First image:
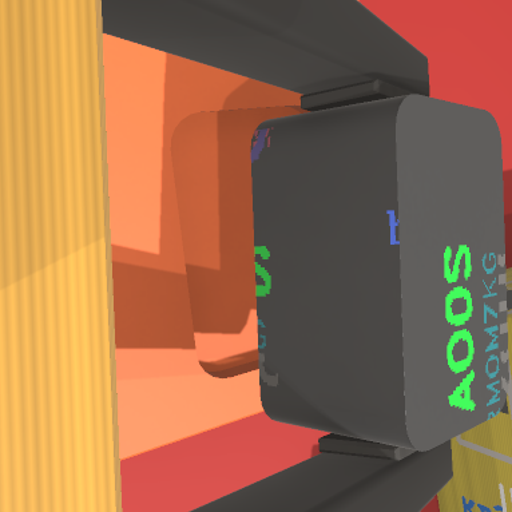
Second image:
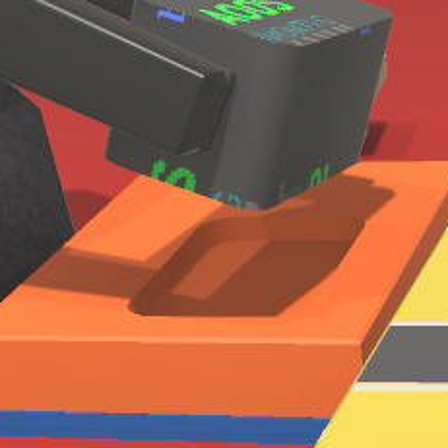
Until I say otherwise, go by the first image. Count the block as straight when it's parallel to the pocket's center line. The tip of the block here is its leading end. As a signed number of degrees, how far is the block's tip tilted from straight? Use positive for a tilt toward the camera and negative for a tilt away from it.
+14.6°
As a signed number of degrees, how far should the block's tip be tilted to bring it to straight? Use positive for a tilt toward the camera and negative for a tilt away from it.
-14.6°
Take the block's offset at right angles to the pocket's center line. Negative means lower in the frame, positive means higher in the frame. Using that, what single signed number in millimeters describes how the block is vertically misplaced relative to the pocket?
-2 mm
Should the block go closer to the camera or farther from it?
Closer
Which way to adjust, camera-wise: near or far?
Near.
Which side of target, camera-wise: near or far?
Far.
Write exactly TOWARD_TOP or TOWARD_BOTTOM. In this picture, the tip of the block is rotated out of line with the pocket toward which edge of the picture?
TOWARD_BOTTOM
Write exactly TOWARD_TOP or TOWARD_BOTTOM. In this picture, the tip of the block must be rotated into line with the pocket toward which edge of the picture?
TOWARD_TOP
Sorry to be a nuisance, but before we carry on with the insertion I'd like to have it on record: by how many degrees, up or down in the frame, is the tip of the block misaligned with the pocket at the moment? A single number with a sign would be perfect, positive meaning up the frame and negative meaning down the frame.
-10.5°
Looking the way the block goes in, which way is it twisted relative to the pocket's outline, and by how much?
Clockwise, 8.5°
